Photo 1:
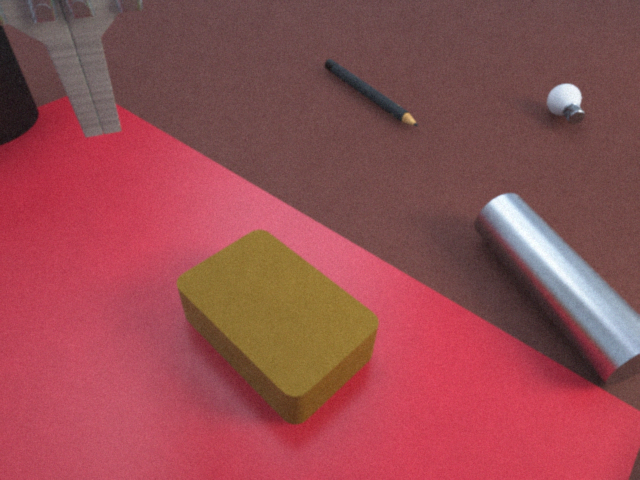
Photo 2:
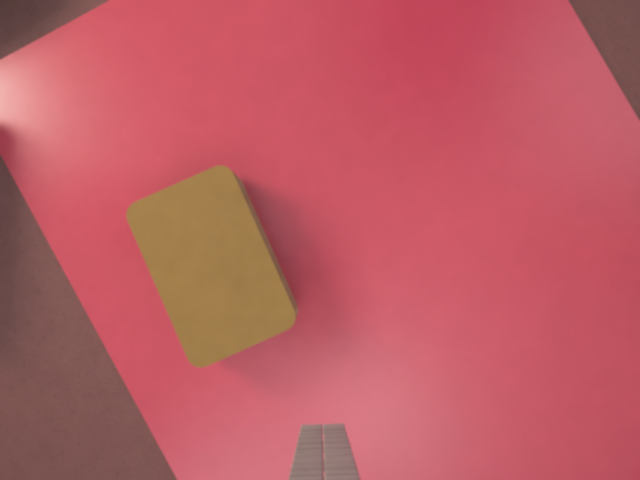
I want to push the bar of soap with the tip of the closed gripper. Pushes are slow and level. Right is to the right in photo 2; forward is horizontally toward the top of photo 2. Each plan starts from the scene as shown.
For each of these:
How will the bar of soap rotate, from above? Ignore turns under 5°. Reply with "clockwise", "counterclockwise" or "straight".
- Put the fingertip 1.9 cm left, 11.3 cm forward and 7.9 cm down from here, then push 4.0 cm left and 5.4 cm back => counterclockwise
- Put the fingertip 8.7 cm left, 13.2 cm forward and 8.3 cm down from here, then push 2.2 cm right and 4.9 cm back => straight
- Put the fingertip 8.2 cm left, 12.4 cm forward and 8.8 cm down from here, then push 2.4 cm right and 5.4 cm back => straight
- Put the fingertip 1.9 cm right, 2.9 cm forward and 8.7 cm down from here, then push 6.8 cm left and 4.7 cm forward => counterclockwise
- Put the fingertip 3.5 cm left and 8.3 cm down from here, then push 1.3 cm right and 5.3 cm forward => counterclockwise
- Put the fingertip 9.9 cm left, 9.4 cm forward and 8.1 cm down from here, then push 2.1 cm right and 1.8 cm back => straight
